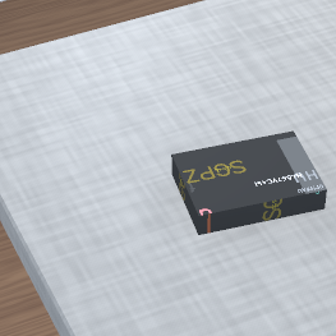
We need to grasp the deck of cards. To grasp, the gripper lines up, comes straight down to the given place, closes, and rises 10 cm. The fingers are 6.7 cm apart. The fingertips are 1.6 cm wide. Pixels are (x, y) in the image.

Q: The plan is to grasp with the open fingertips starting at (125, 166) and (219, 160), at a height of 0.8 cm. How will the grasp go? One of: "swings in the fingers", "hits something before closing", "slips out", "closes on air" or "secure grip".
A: hits something before closing
